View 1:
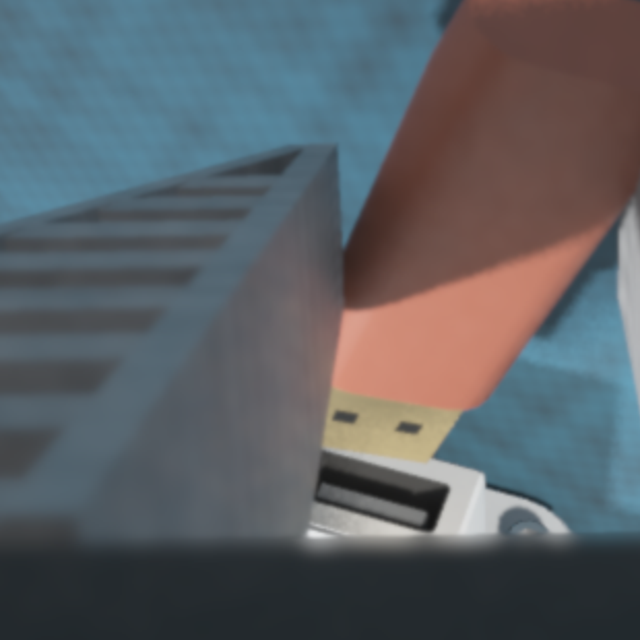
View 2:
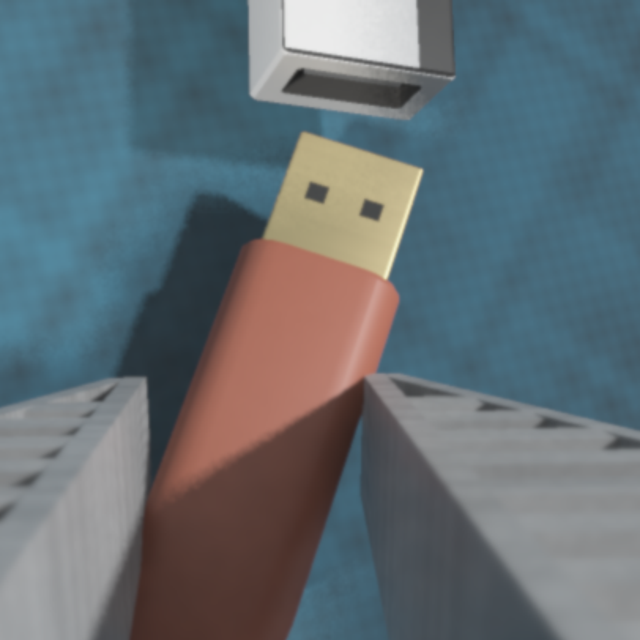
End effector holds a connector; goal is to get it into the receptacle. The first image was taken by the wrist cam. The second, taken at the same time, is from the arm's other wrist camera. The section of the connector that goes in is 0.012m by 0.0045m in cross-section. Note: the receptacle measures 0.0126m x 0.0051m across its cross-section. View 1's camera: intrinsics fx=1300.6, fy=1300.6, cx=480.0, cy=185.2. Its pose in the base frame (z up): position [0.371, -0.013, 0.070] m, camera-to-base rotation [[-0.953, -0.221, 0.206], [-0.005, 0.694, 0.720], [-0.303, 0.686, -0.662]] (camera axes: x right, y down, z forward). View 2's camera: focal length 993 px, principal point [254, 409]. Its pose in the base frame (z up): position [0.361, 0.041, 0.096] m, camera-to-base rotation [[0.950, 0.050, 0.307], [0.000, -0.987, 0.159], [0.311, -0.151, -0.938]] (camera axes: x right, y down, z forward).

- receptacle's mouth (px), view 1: [374, 490]
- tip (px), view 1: [360, 429]
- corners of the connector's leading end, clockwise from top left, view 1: [292, 394], [429, 417], [427, 465], [287, 442]
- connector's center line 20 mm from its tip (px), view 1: [432, 304]
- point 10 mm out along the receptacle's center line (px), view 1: [365, 425]
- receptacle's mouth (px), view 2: [351, 89]
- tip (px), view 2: [360, 160]
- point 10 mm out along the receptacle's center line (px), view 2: [354, 190]
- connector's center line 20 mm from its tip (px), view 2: [293, 349]
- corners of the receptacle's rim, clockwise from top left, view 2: [298, 67], [424, 86], [399, 109], [279, 92]
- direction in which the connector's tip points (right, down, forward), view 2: [0.33, -0.92, 0.23]
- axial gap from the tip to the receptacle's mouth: 0.61 cm
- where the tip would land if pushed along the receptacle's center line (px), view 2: [358, 99]
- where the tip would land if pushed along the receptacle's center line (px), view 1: [365, 469]
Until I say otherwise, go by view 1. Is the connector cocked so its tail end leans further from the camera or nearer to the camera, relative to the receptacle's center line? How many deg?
9 deg nearer
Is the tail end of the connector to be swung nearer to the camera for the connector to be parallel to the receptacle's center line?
no
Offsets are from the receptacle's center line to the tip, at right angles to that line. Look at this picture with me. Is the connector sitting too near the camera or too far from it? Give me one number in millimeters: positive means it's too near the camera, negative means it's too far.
-2.3 mm
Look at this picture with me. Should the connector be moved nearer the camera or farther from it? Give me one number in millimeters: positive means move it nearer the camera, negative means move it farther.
+2.3 mm
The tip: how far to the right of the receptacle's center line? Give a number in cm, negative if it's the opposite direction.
-0.05
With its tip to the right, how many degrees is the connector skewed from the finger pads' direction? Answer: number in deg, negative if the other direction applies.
-20
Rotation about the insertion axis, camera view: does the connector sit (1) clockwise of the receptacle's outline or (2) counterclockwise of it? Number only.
2
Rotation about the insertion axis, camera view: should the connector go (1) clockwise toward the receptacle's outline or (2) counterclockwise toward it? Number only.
1
